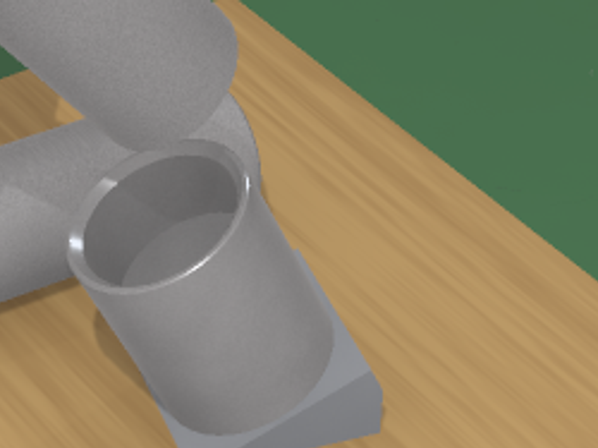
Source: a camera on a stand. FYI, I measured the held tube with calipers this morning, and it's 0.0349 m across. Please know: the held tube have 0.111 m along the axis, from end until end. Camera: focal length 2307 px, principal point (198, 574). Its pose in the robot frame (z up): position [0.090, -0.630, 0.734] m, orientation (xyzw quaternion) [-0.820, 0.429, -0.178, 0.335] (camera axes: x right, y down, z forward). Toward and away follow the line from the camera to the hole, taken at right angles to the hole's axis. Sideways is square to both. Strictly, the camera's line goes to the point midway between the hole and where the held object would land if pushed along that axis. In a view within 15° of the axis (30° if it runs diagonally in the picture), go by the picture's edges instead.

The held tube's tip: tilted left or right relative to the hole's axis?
Right
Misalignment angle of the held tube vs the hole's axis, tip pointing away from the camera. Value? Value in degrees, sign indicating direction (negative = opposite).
7
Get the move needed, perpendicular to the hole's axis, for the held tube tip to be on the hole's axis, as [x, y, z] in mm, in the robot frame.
[-18.5, 0.4, -7.1]
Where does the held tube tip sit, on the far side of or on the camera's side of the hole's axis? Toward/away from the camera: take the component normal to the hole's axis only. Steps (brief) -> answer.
Tip at (166, 76), hole at (155, 213)
Gap along the axis ≈ 21.1 mm
Pushed straight in, it lands at (206, 144)
Its miss has a component of 31.3 px away from the camera
Scale that way ≈ 3.02 px/mm
Offset = 31.3 / 3.02 = 10.4 mm
So: Far side
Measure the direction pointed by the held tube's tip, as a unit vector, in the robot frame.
[0.56, -0.26, -0.79]
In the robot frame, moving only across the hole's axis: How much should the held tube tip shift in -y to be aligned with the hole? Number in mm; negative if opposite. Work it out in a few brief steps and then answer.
Move right ≈ -16.9 mm, along [0.74, -0.52, 0.42]
Move away from the camera ≈ -10.4 mm, along [0.58, 0.81, -0.01]
y: -16.9 × -0.52 + -10.4 × 0.81 = 0.4 mm
So: -0.4
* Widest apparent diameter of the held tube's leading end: 168 px
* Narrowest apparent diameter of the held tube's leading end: 116 px
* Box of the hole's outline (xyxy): [78, 149, 233, 280]
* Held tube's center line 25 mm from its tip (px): (99, 14)
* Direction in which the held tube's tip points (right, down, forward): [0.53, 0.33, 0.78]
